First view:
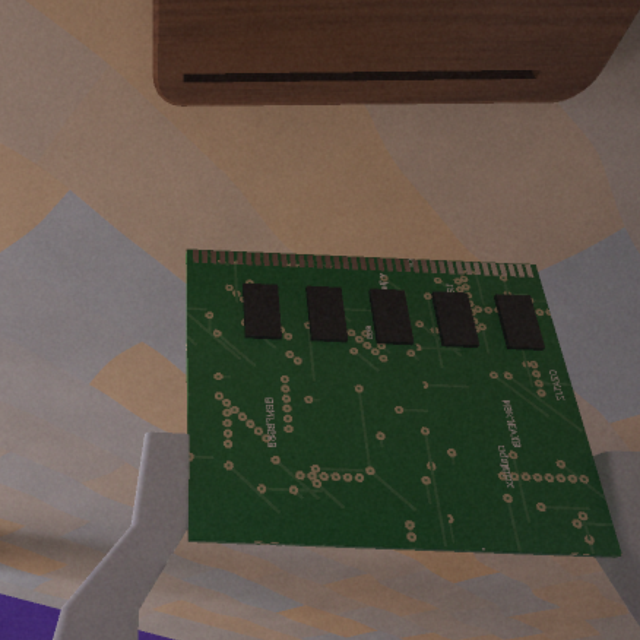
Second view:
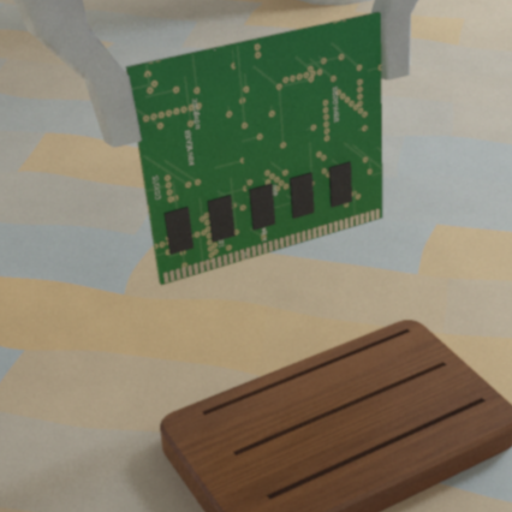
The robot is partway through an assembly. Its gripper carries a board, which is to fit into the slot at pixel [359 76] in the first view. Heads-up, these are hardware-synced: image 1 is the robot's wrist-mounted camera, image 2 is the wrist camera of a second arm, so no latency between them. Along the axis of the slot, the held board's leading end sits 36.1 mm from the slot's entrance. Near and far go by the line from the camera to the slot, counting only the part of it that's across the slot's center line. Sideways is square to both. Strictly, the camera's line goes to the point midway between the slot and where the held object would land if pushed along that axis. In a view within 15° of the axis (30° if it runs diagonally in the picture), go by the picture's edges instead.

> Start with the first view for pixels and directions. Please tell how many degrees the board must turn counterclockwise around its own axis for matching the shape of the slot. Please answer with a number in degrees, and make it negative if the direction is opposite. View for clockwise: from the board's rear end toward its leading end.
3
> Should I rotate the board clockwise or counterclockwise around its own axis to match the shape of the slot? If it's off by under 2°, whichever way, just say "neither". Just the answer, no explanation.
counterclockwise
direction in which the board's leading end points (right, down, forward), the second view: [0.06, 0.82, 0.57]
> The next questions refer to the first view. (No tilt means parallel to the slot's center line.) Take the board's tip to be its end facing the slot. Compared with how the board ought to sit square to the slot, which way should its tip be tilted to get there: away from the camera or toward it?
Away from the camera
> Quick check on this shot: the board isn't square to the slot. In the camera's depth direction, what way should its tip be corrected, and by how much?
Away from the camera, 6°
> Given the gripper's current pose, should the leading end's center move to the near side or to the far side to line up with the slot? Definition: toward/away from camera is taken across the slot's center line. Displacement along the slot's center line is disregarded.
near side
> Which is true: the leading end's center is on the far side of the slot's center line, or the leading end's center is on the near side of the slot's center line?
far side
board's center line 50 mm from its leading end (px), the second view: (264, 99)
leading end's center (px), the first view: (360, 258)
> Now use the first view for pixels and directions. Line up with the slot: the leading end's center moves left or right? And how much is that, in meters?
right, 0.0095 m
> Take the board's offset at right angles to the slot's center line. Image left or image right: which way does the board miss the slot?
Image left
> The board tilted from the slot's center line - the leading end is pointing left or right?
right
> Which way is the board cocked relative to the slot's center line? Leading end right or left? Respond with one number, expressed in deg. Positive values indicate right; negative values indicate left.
4
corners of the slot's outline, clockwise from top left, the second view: (206, 410), (403, 330), (407, 333), (208, 413)
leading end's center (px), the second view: (275, 249)
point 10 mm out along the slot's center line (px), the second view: (311, 346)
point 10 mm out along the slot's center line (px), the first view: (366, 100)
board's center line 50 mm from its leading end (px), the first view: (391, 458)
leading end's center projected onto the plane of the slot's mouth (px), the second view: (276, 335)
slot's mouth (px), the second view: (311, 369)
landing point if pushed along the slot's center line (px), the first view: (337, 162)
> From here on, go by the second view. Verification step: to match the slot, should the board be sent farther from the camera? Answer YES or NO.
NO
